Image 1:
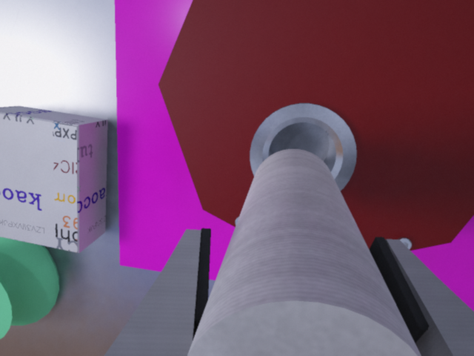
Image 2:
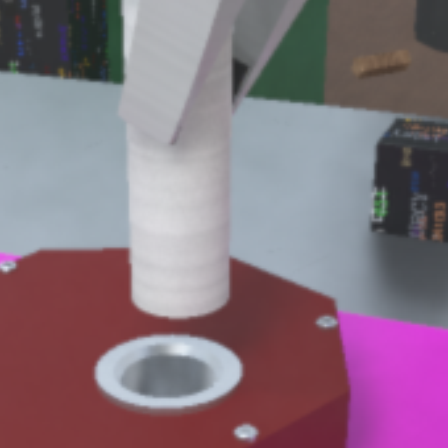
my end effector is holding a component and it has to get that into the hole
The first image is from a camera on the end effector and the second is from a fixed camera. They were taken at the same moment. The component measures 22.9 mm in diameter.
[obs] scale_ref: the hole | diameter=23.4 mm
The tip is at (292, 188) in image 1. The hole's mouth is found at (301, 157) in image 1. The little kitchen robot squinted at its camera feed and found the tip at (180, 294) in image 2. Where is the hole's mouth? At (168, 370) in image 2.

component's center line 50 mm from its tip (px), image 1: (297, 293)
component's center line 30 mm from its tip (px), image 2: (179, 172)
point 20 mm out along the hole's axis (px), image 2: (167, 296)
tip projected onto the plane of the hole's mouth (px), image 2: (181, 378)
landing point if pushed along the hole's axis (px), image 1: (291, 169)
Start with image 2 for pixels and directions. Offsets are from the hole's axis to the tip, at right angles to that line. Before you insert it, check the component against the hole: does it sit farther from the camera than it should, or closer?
Closer
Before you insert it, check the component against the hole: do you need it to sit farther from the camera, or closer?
Farther
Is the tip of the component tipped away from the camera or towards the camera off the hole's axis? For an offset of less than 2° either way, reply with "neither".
neither
